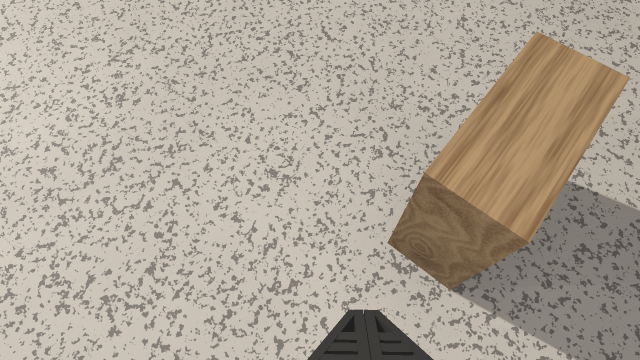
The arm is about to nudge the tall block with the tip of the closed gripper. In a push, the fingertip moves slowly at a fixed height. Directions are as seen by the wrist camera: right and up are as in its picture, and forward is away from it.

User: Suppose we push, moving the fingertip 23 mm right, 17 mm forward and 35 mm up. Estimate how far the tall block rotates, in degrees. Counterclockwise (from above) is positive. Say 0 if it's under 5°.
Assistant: -6
